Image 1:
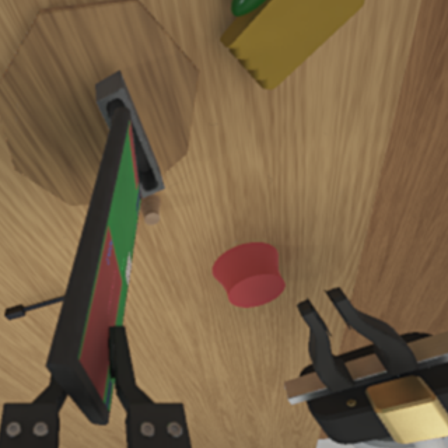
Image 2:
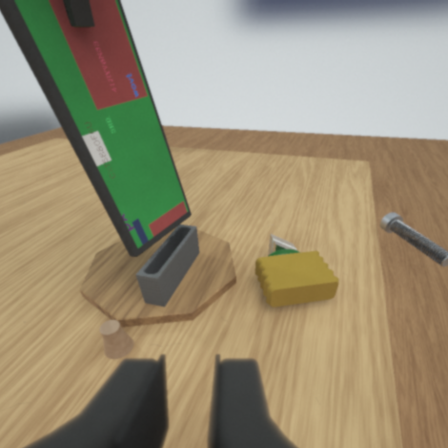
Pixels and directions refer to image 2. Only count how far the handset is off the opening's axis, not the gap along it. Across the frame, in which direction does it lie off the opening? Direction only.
left
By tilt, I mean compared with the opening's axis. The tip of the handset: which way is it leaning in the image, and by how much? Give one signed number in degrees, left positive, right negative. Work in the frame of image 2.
-10°
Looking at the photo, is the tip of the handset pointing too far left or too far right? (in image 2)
It's pointing too far right.
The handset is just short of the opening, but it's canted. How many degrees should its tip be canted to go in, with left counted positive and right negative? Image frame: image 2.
+10°
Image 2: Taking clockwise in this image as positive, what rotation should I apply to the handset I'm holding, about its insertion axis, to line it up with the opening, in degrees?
-15°
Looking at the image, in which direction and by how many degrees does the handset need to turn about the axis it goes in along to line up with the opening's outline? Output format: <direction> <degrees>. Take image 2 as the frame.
counterclockwise 15
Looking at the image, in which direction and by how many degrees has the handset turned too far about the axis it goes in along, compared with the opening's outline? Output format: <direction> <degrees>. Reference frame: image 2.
clockwise 15
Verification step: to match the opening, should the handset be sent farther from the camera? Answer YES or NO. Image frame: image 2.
NO
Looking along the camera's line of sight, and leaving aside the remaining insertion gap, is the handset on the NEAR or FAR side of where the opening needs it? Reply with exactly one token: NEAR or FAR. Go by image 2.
FAR
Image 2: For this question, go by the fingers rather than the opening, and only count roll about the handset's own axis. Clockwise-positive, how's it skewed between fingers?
-13°
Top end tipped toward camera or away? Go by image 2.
away
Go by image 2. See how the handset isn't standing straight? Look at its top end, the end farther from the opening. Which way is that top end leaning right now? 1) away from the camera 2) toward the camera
1
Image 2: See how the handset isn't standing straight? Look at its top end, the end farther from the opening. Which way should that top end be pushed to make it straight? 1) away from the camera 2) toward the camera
2
